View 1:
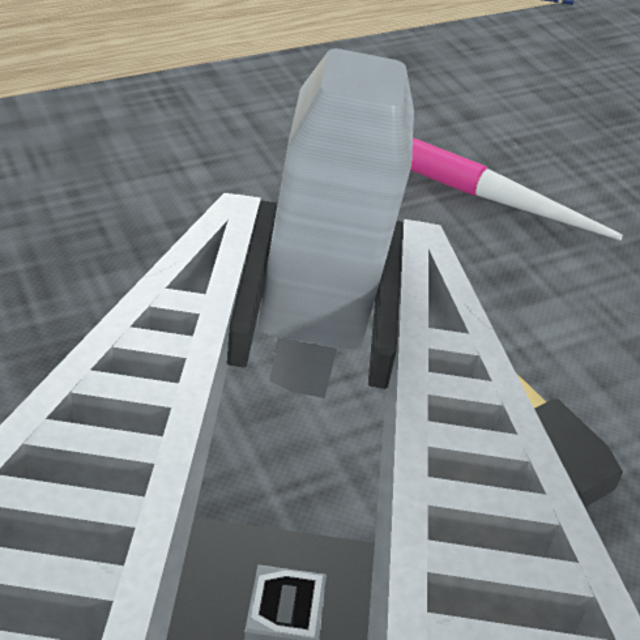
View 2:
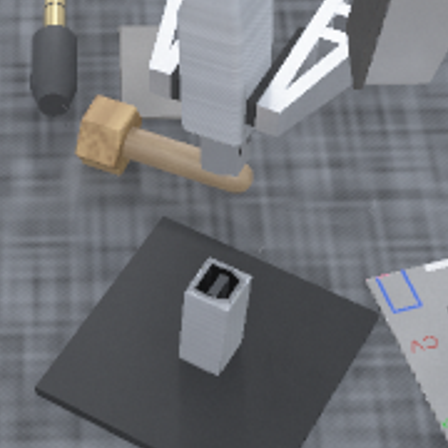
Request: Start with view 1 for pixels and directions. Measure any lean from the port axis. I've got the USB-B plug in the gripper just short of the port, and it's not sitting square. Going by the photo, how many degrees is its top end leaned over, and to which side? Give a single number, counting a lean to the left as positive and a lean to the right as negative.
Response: -6°
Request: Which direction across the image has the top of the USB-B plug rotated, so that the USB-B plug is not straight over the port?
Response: Right
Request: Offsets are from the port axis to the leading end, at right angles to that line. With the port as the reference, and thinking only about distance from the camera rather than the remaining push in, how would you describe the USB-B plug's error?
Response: Further from the camera than the target
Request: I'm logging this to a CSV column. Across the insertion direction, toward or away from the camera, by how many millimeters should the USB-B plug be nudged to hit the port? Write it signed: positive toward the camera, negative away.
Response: 5.6
